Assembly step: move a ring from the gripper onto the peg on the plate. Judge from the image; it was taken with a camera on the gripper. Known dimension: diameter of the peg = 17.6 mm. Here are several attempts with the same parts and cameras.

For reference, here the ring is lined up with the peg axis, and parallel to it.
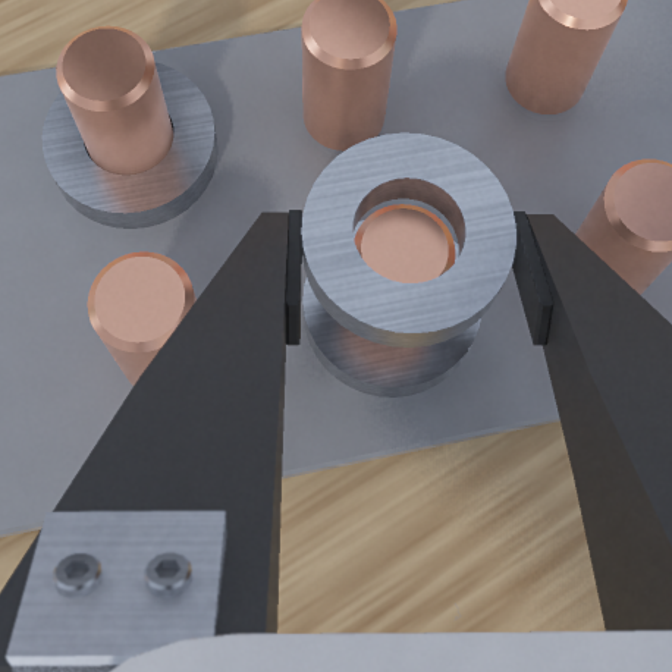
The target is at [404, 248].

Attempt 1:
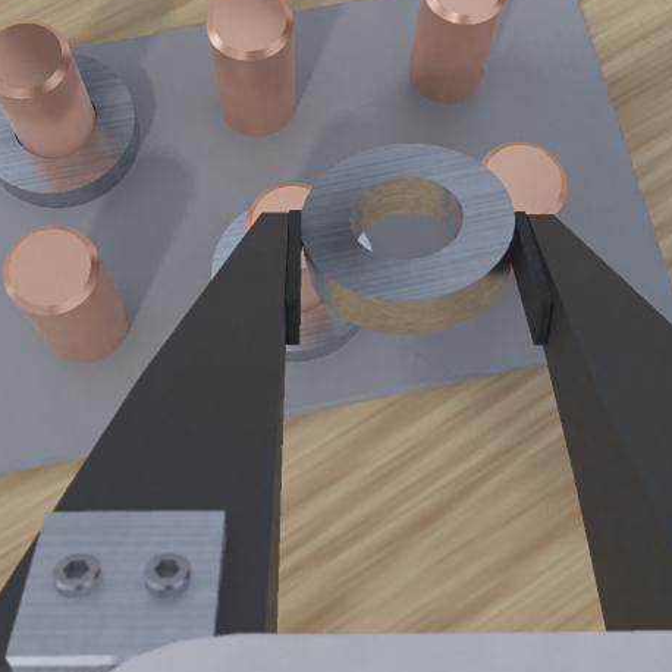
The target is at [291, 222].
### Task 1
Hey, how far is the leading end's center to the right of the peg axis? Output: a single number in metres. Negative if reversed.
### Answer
+0.0210
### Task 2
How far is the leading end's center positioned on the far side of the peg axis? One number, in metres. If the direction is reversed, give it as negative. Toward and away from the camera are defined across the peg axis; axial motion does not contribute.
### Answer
-0.0107
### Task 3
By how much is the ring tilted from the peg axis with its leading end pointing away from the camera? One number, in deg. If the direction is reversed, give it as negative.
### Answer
-20.7
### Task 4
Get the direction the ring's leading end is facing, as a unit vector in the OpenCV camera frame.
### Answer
[0.07, 0.66, 0.74]

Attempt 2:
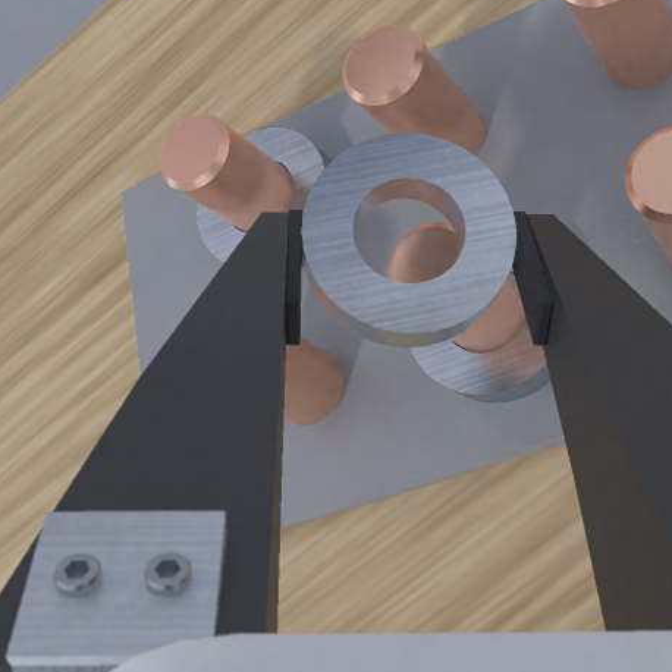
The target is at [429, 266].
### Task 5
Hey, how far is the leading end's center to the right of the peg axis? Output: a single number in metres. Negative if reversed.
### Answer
-0.0001
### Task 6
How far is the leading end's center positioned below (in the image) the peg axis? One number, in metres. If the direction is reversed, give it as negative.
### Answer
+0.0002
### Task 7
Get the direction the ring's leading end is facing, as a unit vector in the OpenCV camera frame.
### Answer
[-0.03, 0.35, 0.94]
